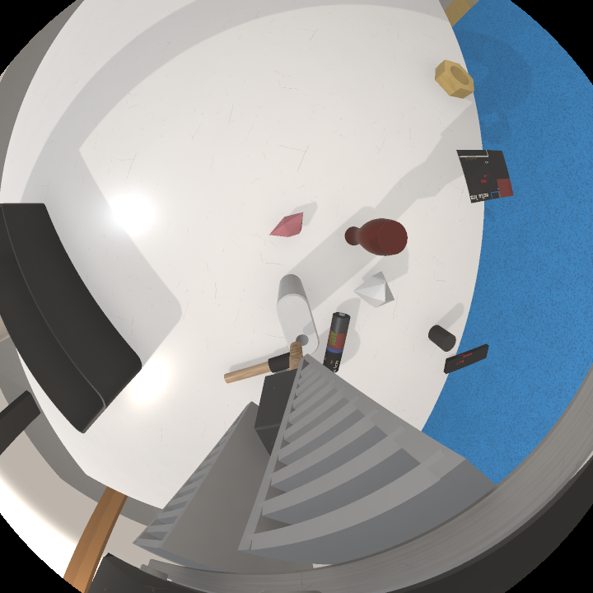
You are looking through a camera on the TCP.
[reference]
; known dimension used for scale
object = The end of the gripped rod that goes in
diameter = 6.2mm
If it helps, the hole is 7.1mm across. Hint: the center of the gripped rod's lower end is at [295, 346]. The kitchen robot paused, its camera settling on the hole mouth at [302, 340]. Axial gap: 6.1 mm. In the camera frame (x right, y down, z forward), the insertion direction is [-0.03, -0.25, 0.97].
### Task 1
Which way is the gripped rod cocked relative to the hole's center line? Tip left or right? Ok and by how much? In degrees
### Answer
1 degree right
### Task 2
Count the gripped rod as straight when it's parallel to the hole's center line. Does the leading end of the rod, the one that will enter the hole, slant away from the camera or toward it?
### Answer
away
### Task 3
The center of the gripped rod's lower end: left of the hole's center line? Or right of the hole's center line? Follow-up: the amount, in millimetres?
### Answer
4 mm left
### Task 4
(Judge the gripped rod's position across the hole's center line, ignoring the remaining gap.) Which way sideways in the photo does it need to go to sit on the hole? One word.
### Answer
right
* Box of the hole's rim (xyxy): [295, 334, 308, 346]
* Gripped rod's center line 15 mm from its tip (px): [296, 359]
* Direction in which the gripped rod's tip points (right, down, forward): [0.00, -0.17, 0.99]
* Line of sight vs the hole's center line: 27 degrees
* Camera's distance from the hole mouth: 12.4 cm
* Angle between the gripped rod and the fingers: 3 degrees
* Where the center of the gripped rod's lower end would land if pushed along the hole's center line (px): [295, 341]
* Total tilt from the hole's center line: 5 degrees
